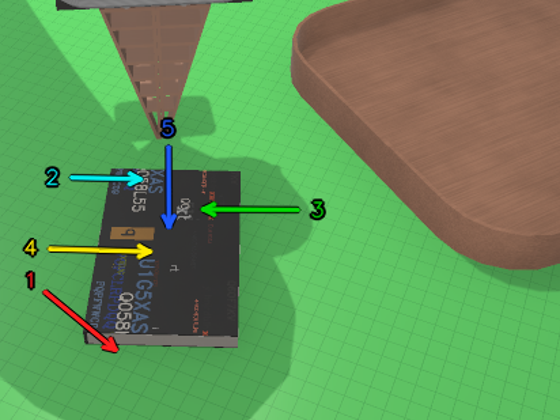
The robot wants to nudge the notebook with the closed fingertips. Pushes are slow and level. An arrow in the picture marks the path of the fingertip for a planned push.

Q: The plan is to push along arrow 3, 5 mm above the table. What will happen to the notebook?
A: It slides, and turns counterclockwise by about 15° (seen from above).
